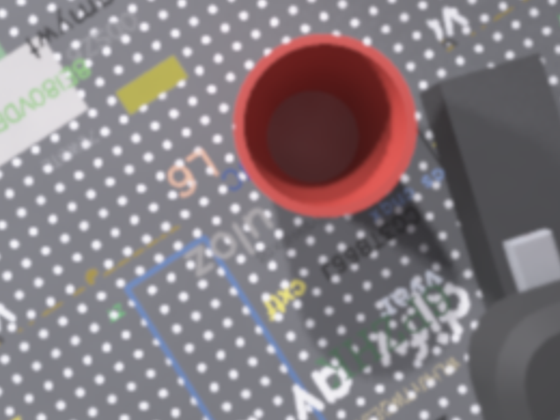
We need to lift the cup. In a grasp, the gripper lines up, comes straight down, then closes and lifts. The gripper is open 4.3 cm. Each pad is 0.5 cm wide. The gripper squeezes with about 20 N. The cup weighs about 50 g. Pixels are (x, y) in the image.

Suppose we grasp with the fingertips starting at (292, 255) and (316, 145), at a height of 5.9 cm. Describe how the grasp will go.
It's held firmly, and lifts cleanly.
